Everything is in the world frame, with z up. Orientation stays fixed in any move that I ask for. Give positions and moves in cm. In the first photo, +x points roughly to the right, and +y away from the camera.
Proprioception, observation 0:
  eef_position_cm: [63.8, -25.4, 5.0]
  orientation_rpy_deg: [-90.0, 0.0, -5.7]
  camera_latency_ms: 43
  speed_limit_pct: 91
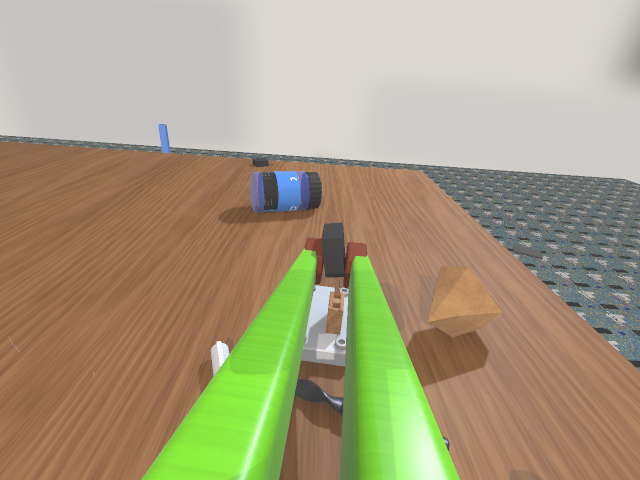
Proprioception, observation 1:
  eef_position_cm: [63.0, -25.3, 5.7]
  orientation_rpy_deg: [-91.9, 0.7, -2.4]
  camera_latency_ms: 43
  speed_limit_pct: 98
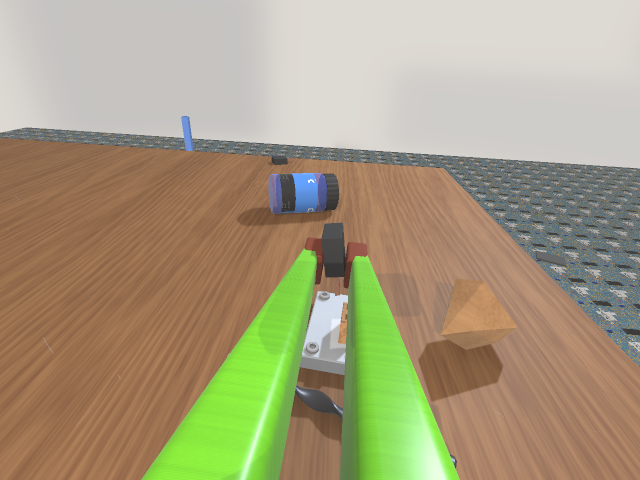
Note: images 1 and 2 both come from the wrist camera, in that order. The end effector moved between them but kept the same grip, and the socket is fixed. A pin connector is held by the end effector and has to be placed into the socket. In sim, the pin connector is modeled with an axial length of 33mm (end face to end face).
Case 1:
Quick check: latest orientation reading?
[-91.9, 0.7, -2.4]
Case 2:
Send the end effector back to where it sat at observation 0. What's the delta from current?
[0.8, -0.1, -0.7]
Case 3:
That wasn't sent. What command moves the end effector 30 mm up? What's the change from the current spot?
[0.0, 0.0, 3.0]
